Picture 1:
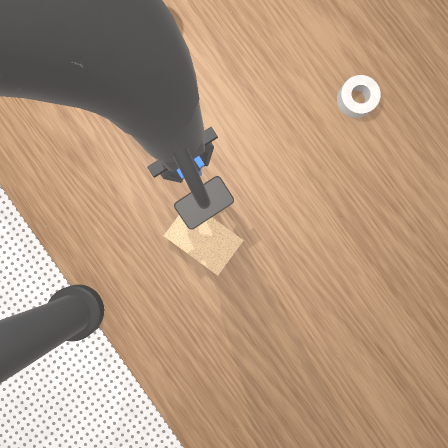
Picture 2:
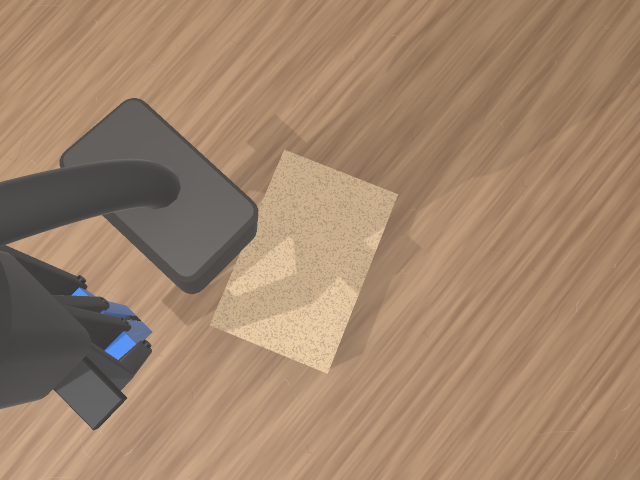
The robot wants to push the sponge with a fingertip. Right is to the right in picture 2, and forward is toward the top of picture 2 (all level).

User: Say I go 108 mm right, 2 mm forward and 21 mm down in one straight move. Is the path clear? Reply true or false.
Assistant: false
